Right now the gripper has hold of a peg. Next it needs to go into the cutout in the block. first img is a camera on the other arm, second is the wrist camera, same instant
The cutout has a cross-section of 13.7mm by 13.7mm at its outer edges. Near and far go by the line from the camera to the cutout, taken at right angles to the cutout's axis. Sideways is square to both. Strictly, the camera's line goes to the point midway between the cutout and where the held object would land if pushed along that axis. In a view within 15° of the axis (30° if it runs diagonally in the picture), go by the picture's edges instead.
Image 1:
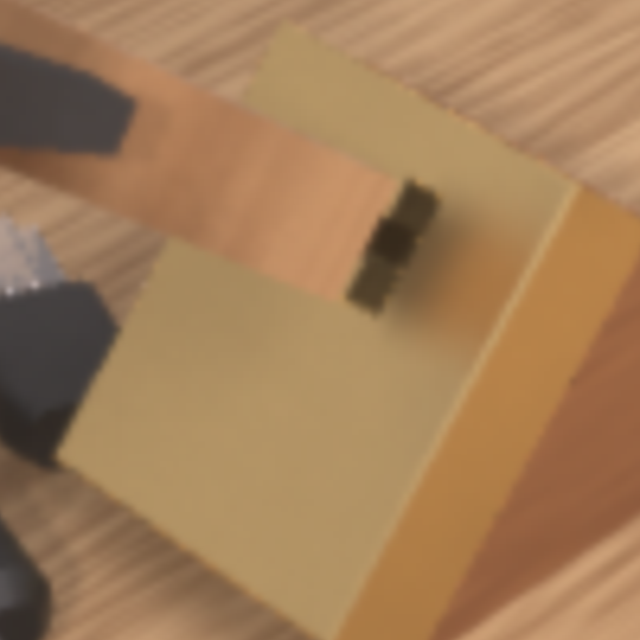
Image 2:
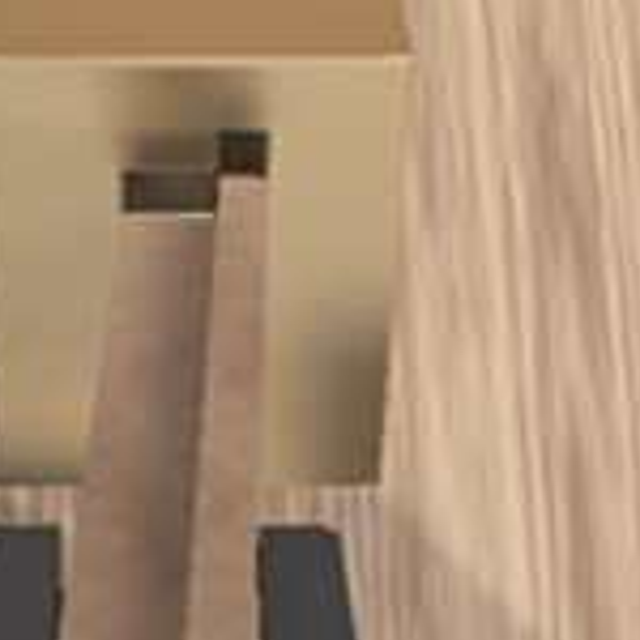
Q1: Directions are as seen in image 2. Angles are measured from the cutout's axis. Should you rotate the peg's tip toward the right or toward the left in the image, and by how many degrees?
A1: Toward the left, 4°
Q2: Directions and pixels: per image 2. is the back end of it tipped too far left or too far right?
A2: left
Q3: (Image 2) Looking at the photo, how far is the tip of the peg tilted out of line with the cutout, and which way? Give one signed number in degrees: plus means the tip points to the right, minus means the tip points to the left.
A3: 4°
